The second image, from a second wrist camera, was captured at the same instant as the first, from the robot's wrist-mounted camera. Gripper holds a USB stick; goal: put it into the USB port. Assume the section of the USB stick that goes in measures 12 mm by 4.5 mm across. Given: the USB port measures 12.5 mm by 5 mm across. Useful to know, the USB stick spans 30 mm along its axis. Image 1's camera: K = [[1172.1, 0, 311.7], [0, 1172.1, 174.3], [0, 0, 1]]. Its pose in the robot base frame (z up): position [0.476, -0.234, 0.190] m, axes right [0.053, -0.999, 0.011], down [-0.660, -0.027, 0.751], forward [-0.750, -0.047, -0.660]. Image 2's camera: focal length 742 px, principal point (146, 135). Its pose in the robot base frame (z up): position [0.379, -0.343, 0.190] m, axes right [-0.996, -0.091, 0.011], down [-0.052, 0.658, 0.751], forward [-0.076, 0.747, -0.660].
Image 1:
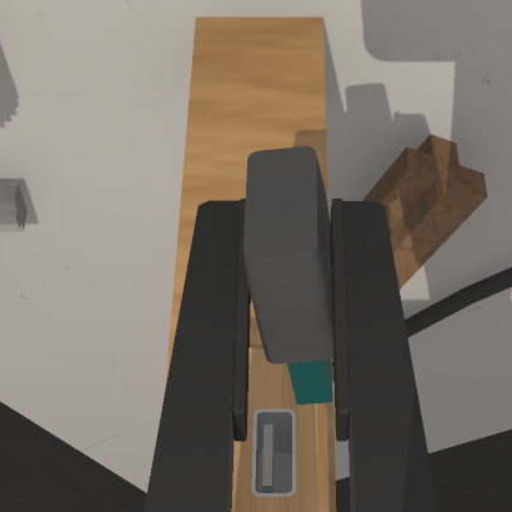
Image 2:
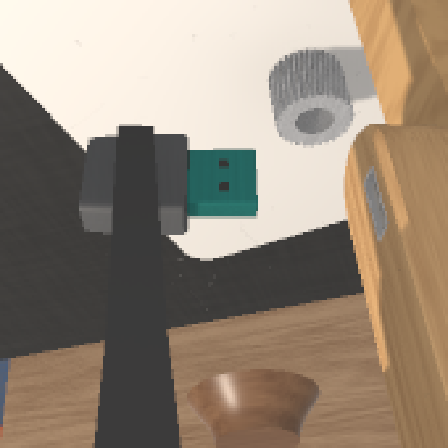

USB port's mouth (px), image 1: (274, 451)
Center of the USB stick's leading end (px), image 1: (314, 364)
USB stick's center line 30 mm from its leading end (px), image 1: (281, 201)
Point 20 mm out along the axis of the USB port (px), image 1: (272, 376)
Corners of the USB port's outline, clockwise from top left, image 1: (257, 412), (291, 412), (291, 493), (255, 493)
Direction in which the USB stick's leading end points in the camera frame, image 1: [0.12, 0.70, 0.70]
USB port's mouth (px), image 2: (375, 202)
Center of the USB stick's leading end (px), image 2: (256, 182)
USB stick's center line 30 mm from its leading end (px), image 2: (87, 183)
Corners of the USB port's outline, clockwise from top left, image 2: (372, 167), (387, 223), (379, 239), (364, 184)
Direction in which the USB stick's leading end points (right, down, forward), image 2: [1.00, -0.01, -0.10]
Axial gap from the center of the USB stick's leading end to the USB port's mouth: 23 mm
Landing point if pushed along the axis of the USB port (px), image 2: (384, 185)
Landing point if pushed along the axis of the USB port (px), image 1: (311, 452)

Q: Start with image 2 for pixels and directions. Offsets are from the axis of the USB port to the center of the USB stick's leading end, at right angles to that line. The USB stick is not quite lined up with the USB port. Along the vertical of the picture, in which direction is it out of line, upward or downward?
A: Upward

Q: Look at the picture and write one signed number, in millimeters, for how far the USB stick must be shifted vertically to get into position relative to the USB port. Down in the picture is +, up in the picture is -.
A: +3 mm

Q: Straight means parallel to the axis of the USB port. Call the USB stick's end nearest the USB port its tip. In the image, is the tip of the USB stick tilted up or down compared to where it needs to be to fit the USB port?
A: up

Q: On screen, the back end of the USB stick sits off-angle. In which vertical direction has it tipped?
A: Down

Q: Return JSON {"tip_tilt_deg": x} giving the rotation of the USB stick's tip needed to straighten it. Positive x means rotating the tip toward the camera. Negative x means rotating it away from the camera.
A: {"tip_tilt_deg": -8}

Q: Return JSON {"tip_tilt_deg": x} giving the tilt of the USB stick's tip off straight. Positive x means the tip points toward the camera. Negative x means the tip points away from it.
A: {"tip_tilt_deg": 8}

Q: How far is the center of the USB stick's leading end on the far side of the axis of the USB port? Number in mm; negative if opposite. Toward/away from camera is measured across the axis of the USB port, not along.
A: -4

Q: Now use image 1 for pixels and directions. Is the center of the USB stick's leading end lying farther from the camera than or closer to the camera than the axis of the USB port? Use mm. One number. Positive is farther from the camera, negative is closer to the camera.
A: 0
